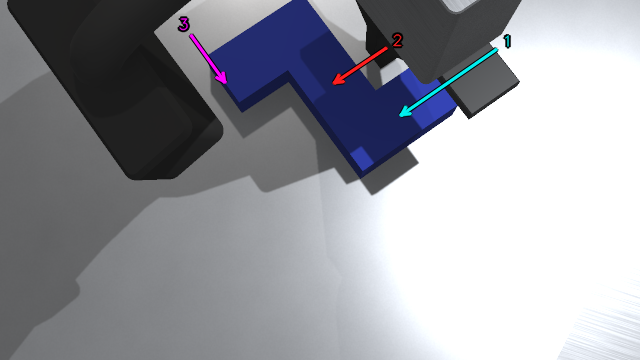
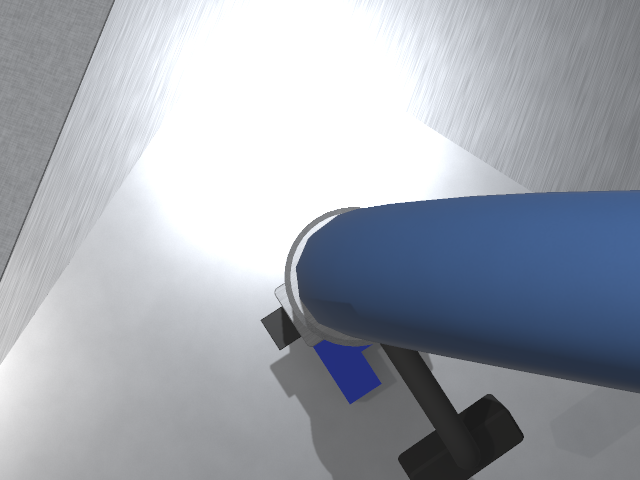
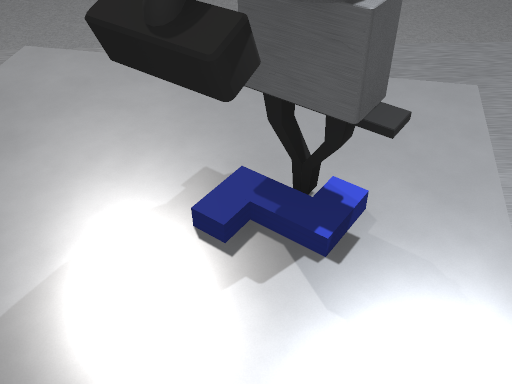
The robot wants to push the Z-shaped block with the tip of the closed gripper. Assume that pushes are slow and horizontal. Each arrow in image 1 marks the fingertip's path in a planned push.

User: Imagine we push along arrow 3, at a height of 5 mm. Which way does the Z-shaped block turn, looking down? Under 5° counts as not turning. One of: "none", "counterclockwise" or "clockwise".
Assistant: counterclockwise
